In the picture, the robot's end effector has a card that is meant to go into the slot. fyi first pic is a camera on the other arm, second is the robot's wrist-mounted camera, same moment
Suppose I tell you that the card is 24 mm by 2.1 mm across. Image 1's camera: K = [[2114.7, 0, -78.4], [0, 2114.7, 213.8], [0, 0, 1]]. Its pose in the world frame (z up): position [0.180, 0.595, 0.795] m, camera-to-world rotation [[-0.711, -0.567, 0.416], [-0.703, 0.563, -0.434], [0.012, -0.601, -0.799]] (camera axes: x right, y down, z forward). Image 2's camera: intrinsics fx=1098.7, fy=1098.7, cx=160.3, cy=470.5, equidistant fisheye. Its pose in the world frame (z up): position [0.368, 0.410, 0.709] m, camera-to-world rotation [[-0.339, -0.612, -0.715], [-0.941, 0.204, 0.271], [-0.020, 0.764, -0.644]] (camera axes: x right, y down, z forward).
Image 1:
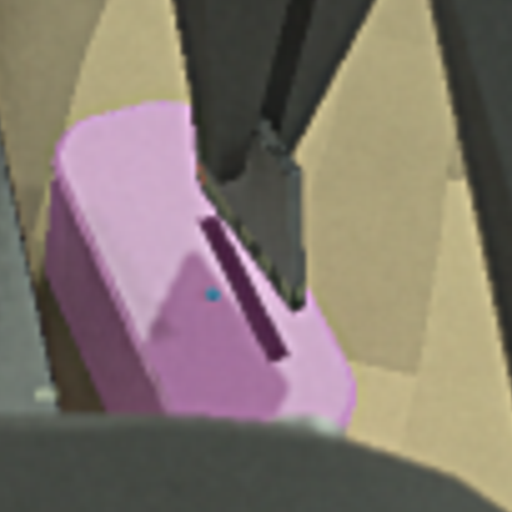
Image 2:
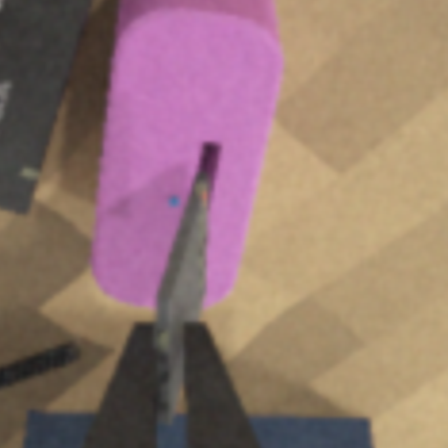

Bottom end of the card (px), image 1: (250, 246)
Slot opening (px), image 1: (242, 286)
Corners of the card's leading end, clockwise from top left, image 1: (197, 187), (210, 180), (305, 308), (292, 315)
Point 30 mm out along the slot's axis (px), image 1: (274, 149)
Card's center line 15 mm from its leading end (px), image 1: (247, 183)
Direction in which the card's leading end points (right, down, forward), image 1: [0.16, 0.55, 0.82]
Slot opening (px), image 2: (201, 203)
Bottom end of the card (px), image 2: (201, 234)
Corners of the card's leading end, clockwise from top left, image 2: (196, 171), (209, 172), (206, 292), (194, 290)
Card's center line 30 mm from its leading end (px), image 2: (166, 356)
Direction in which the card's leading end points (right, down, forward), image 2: [0.20, -0.73, 0.65]
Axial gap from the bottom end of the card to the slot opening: 9 mm
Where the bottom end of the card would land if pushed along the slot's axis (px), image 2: (201, 202)
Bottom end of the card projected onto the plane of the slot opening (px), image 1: (241, 284)

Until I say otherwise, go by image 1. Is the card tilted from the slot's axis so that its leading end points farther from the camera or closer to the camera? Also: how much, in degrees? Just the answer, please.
Farther, 6 degrees

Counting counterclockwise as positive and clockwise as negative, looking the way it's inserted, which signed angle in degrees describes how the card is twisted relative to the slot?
8°

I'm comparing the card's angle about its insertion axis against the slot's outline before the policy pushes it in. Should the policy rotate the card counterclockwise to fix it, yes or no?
No.

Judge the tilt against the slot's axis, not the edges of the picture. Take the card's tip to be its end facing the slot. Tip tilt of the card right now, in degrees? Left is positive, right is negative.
-9°

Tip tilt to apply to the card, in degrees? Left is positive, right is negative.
+9°

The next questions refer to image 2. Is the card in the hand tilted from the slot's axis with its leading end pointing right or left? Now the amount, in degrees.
Right, 10 degrees

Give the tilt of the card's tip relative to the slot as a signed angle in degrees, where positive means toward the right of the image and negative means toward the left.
+10°
